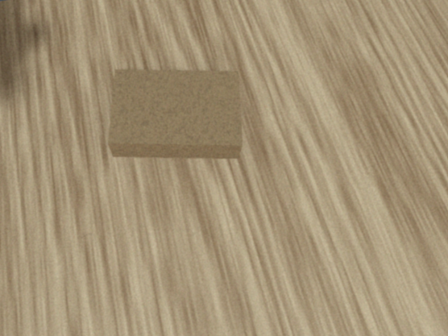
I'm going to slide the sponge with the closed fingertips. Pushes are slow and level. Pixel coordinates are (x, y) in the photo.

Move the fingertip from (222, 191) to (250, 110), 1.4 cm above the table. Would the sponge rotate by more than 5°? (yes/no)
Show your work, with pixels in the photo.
In the photo, it goes mostly up.
The center of mass is at (176, 113).
The push's line passes right of the center of mass.
Pushing up, right of the center of mass, turns it counterclockwise.
Answer: yes
